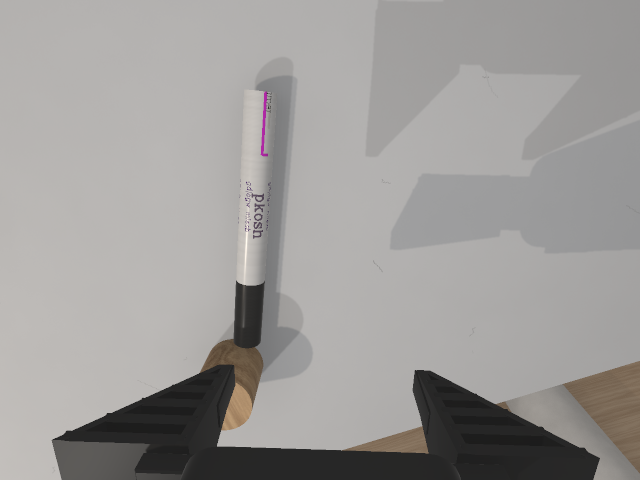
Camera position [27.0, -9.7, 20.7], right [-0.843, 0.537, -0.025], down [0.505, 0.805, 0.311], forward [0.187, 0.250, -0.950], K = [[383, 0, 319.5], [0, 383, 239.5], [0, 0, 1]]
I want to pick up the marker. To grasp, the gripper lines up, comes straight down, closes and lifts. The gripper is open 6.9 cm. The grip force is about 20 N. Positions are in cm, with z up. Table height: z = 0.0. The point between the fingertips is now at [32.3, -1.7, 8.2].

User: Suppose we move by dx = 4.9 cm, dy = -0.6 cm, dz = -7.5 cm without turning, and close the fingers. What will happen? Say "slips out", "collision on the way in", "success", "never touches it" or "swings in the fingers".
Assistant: success

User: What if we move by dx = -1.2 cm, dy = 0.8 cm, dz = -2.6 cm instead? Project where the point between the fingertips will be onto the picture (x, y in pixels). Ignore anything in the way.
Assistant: [356, 341]

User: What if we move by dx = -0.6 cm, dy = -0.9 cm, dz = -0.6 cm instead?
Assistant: [325, 344]
